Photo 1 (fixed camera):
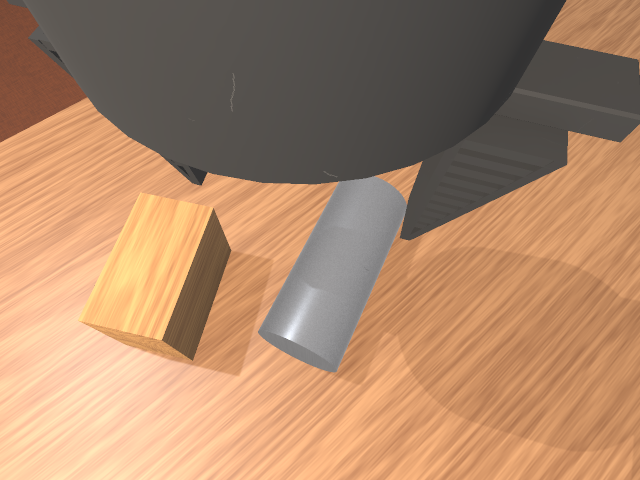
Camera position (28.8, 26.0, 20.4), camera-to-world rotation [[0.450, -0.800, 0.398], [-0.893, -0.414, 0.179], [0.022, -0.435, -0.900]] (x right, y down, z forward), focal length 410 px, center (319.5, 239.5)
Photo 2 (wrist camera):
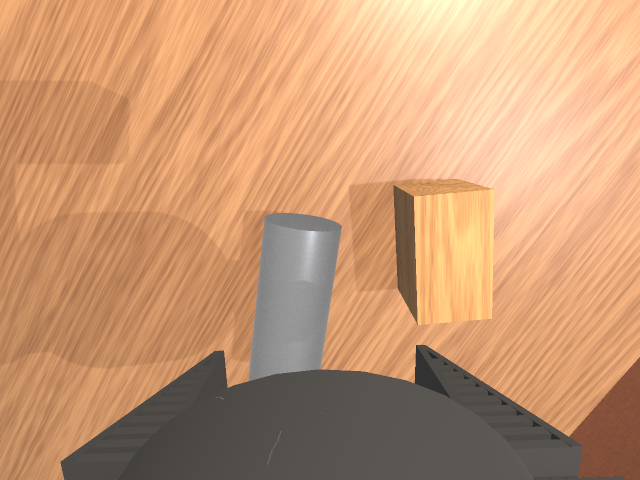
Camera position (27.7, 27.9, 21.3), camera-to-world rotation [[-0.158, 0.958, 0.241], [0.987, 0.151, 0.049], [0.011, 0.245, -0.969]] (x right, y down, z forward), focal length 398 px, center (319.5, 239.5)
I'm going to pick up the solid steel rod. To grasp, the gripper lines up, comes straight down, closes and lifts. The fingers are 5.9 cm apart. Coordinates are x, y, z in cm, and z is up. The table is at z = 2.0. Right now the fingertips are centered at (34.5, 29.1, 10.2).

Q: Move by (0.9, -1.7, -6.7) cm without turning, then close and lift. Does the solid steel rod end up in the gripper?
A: Yes.
